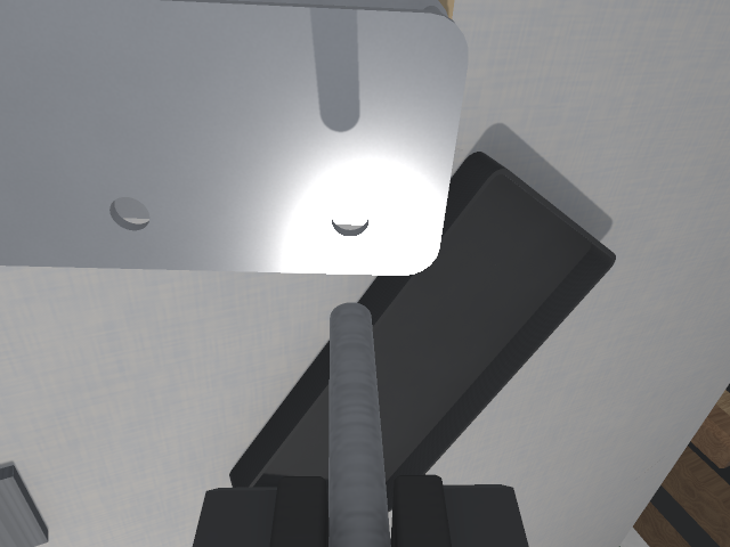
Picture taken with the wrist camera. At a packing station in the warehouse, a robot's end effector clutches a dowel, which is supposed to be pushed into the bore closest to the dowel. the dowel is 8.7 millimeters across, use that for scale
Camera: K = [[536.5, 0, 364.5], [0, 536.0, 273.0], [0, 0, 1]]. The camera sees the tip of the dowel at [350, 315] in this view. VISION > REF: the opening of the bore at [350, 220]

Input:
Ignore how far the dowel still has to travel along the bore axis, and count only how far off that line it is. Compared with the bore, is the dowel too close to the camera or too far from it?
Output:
Too far

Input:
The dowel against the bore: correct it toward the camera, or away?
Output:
toward the camera

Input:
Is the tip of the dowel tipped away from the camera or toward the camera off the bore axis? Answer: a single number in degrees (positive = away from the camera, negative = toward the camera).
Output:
-1

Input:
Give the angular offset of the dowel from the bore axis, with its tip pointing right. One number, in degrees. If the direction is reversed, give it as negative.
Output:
-1

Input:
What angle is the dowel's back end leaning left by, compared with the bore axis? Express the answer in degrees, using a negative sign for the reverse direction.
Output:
-1
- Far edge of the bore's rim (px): [350, 236]
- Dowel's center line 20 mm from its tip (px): [353, 388]
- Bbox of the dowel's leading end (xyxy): [334, 303, 366, 326]
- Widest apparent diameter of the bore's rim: 38 px
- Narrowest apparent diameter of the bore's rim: 32 px
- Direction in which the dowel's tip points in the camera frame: [-0.05, -0.60, 0.80]
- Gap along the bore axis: 37.0 mm
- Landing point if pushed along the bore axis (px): [350, 224]
